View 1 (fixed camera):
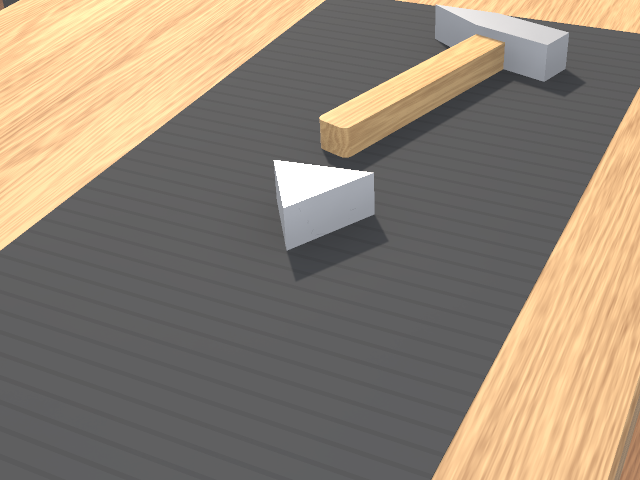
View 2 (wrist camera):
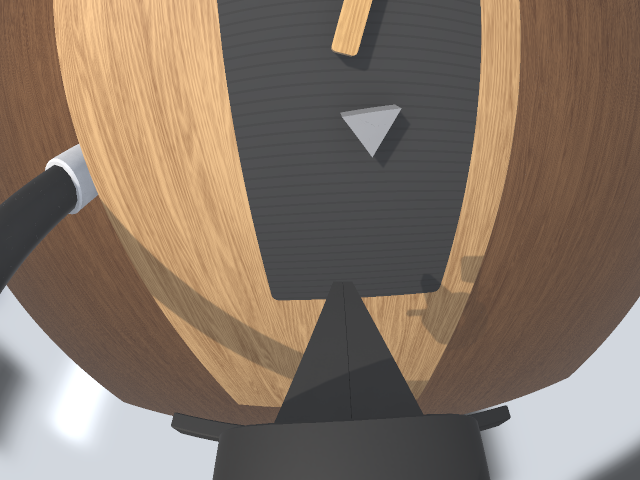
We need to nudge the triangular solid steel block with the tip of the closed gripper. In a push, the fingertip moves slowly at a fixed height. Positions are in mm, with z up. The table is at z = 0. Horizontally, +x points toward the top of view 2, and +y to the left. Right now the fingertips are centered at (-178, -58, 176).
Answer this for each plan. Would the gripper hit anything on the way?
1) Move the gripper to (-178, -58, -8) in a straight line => Yes.
